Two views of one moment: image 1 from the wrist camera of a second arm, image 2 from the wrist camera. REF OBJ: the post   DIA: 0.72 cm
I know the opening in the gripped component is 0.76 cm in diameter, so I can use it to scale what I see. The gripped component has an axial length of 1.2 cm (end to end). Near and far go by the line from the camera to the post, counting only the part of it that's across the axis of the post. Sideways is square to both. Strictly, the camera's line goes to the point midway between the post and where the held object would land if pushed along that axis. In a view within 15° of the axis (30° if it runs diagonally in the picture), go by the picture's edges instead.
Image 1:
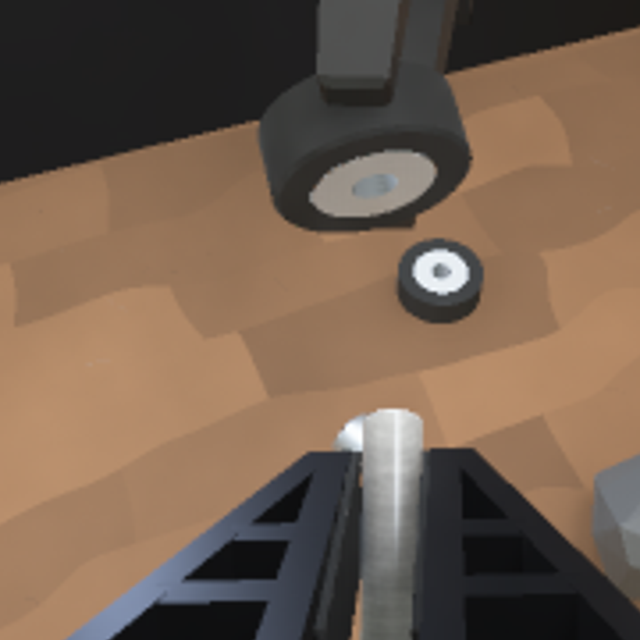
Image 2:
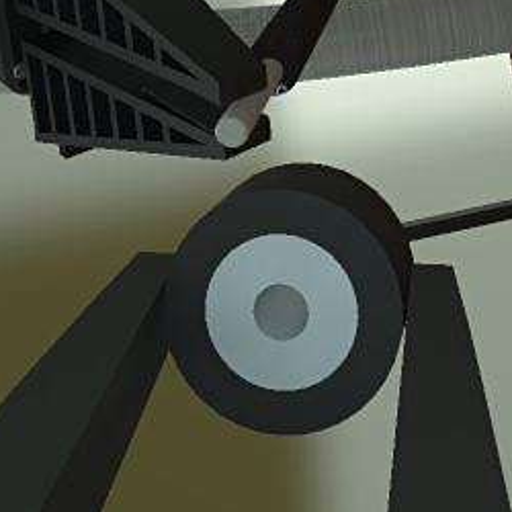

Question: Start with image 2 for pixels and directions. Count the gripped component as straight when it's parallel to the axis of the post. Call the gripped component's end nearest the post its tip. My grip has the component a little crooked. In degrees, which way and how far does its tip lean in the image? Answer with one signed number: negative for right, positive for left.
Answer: -9°
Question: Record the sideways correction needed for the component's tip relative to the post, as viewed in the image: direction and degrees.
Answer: Left, 9°
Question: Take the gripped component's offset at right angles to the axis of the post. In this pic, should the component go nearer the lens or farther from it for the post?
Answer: Farther
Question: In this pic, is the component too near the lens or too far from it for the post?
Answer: Too near
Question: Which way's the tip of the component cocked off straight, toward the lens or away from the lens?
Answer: Away
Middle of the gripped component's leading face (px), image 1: [374, 186]
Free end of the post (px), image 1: [393, 418]
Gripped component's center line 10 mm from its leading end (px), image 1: [360, 133]
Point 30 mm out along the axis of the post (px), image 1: [393, 202]
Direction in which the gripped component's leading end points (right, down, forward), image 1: [0.26, 0.90, -0.34]
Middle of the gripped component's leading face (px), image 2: [307, 270]
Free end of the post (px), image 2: [230, 133]
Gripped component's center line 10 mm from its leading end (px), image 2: [286, 303]
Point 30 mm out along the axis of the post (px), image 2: [178, 218]
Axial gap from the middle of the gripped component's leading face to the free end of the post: 49.1 mm
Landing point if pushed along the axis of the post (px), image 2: [354, 114]
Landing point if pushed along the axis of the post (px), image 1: [371, 483]
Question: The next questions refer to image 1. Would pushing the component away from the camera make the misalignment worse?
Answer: Yes
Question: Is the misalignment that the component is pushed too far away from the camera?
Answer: Yes
